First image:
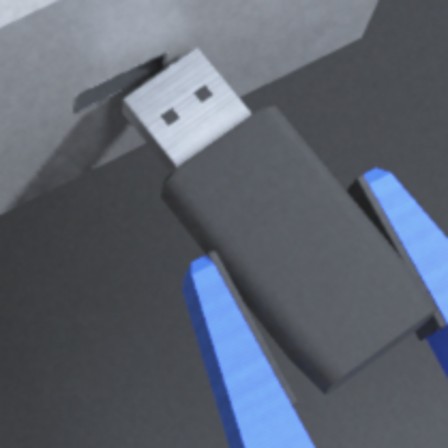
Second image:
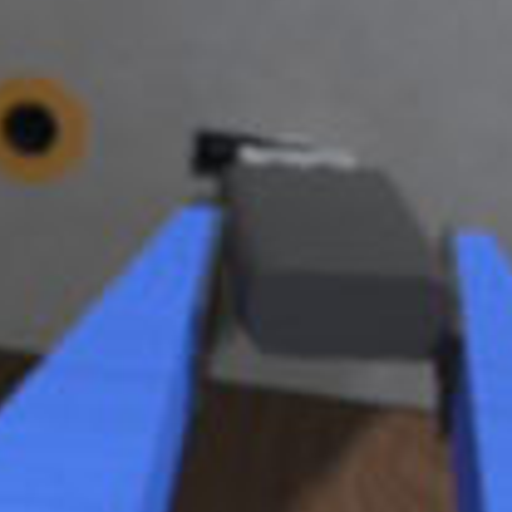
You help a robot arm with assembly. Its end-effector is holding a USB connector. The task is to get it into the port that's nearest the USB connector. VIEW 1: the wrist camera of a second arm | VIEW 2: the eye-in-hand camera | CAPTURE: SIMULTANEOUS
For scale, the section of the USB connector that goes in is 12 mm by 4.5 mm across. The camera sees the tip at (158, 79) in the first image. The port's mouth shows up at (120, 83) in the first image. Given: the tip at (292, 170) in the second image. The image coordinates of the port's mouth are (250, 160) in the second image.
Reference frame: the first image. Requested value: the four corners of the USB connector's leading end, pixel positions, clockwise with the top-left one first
(122, 98), (197, 46), (194, 60), (121, 111)
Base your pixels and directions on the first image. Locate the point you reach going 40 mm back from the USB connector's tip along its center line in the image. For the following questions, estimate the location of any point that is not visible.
(352, 318)
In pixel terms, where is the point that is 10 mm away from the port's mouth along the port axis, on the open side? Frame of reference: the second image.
(245, 183)
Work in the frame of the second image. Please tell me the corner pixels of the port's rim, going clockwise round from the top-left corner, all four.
(196, 129), (311, 145), (304, 191), (190, 175)
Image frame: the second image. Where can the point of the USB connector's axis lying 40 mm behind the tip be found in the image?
(342, 294)
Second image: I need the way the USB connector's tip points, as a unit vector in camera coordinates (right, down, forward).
[-0.07, -0.29, 0.95]
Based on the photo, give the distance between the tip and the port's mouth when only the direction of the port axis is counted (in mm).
1.9 mm
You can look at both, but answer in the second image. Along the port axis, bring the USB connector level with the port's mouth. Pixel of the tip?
(293, 166)
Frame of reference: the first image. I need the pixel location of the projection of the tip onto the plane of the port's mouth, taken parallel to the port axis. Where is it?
(151, 67)
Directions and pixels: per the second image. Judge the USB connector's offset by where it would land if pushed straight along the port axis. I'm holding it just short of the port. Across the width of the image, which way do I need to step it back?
To the left.
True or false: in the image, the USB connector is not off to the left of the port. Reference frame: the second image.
True
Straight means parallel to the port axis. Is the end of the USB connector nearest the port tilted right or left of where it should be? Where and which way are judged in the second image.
left
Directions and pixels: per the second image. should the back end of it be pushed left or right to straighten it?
left
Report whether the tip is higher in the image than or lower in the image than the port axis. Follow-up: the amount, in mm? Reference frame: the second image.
Lower, 0.6 mm
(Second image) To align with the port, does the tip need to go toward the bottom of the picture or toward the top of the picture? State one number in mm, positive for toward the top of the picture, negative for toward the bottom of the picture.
+0.6
